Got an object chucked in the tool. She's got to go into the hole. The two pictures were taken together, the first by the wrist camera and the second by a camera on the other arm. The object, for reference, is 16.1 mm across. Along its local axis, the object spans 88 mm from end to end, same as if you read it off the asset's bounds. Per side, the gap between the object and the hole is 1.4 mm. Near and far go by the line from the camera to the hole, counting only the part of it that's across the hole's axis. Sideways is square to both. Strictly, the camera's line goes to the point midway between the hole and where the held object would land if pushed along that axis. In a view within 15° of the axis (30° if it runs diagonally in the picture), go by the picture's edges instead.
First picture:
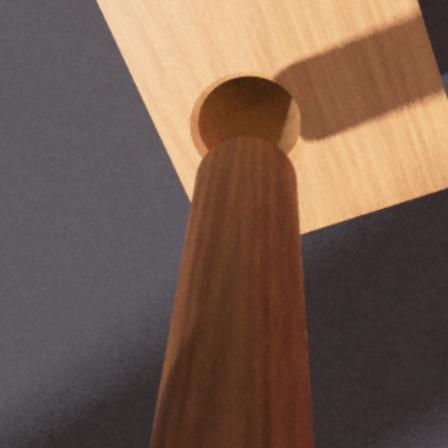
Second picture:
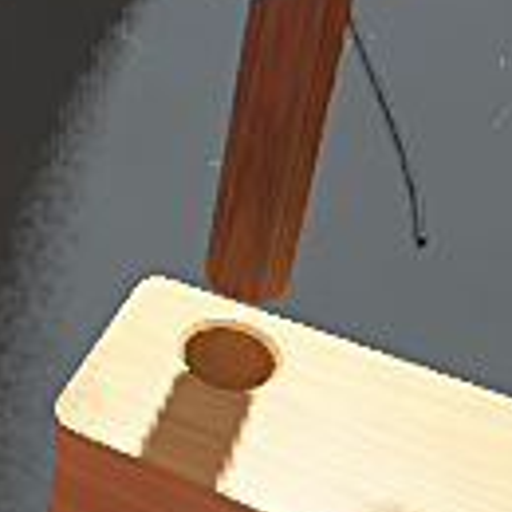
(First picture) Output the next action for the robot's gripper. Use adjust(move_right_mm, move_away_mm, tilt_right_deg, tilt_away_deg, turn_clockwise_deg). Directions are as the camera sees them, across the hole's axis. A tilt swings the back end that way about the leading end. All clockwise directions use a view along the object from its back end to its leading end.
adjust(0.1, 0.2, 0, 0, 0)
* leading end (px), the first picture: (246, 182)
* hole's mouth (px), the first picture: (249, 127)
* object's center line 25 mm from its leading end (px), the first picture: (241, 274)
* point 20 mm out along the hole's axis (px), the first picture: (246, 179)
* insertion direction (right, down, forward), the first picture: [-0.02, -0.40, 0.92]
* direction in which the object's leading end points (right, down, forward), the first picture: [-0.02, -0.40, 0.92]
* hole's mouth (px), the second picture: (229, 353)
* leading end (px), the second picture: (246, 275)
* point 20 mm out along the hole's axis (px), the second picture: (243, 280)
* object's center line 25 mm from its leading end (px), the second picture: (266, 170)
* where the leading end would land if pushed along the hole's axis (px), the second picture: (230, 354)
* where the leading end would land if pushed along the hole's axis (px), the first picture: (249, 125)

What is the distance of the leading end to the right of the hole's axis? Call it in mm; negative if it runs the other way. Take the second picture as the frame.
0.2

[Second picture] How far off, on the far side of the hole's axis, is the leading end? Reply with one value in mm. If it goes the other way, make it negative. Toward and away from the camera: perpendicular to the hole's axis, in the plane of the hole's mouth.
-0.1
